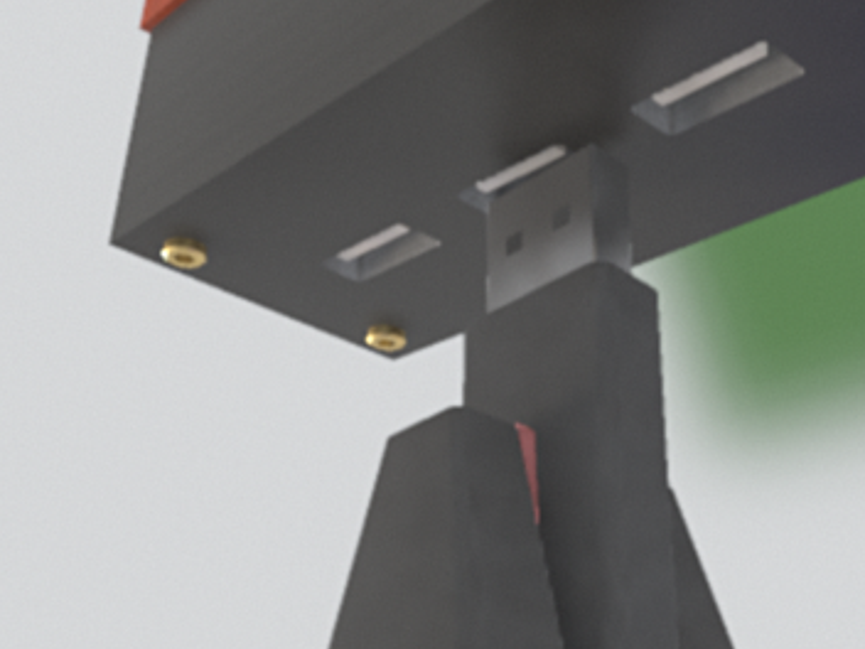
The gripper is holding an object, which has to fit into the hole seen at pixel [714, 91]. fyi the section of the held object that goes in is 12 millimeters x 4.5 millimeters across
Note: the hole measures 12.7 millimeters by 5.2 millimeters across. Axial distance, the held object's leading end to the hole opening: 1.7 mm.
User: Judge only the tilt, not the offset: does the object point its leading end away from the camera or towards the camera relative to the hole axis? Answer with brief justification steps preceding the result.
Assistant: If it were straight, the object would be seen about 59° from end-on
It's seen about 54° from end-on
Its rear end leans 59 - 54 = 5° towards the camera, so its leading end points away from the camera
Answer: Away
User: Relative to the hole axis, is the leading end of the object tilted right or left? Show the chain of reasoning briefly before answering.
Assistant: Leading end at (556, 184)
30 mm back along its center line: (561, 523)
If it were straight, that would be at (541, 533)
The difference has a component of 20.7 px right
At about 13.69 px/mm, that's 20.7 / 13.69 = 1.5 mm
Its rear end leans asin(1.5 / 30) = 3° that way, so its leading end points left
Answer: Left
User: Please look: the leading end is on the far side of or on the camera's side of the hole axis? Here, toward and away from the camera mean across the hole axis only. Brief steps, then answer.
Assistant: Leading end at (556, 184), hole at (714, 91)
Gap along the axis ≈ 1.7 mm
Pushed straight in, it lands at (556, 166)
Its miss has a component of 73.5 px away from the camera
Scale that way ≈ 7.05 px/mm
Offset = 73.5 / 7.05 = 10.4 mm
Answer: Far side
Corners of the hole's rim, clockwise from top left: (627, 108), (765, 39), (807, 72), (670, 136)
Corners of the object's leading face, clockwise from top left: (486, 202), (591, 140), (628, 164), (523, 223)
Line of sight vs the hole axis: 55 degrees
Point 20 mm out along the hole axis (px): (719, 332)
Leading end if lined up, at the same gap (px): (715, 110)
